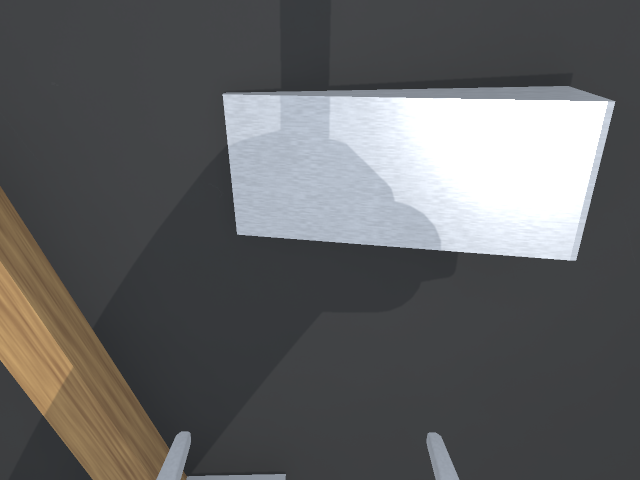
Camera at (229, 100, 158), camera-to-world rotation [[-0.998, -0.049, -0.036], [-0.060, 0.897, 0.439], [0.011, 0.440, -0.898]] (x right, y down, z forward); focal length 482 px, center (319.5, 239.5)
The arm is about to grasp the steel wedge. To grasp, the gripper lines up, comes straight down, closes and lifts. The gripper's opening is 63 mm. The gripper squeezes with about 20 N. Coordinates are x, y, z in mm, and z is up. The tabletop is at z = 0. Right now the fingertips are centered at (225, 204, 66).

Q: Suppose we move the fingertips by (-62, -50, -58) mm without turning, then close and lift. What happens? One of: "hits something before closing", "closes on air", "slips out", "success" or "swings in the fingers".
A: hits something before closing

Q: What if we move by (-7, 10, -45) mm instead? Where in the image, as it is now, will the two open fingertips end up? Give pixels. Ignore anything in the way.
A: (242, 355) and (417, 356)
